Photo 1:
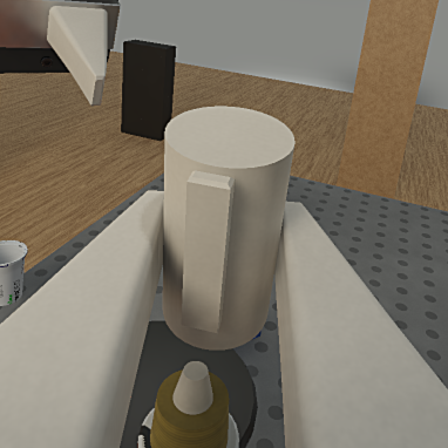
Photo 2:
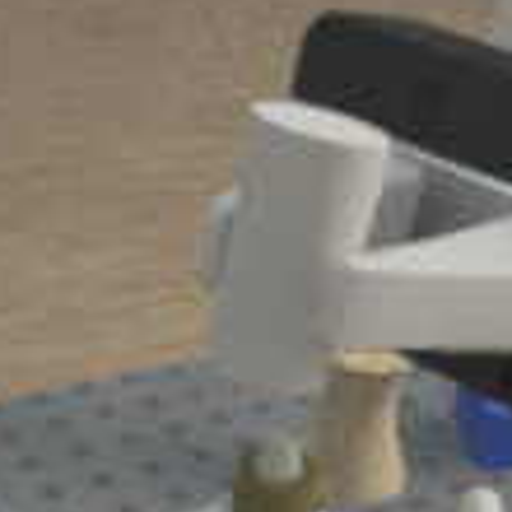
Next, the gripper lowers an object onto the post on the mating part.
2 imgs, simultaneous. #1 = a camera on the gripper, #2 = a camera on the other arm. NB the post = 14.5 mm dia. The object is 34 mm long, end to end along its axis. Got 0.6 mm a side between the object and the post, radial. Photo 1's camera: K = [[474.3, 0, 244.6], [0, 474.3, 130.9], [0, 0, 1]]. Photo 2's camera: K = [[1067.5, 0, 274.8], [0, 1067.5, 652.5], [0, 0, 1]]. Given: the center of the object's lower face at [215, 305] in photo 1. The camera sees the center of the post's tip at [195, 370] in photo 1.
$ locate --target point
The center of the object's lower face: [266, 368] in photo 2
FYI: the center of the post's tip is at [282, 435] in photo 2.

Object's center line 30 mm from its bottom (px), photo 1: [228, 159]
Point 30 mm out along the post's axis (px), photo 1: [210, 220]
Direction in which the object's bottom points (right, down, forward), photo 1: [-0.09, 0.88, 0.46]
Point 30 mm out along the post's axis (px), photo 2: [305, 250]
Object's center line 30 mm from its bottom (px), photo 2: [314, 158]
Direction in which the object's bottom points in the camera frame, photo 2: [-0.22, 0.78, 0.59]
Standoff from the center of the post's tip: 11.8 mm
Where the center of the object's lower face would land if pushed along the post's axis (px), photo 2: [259, 436]
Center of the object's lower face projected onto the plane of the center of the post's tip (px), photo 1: [209, 359]
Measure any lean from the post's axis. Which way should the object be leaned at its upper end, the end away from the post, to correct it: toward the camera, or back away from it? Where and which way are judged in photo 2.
Toward the camera
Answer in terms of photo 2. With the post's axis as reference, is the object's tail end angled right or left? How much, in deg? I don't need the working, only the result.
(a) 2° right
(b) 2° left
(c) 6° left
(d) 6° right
d
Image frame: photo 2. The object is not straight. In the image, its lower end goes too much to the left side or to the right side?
left
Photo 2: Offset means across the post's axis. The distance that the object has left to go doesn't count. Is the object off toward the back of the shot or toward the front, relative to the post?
Toward the front
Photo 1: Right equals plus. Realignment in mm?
-2.4 mm
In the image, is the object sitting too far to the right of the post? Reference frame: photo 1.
Yes
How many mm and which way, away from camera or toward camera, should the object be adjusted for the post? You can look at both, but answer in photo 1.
2.8 mm toward the camera.
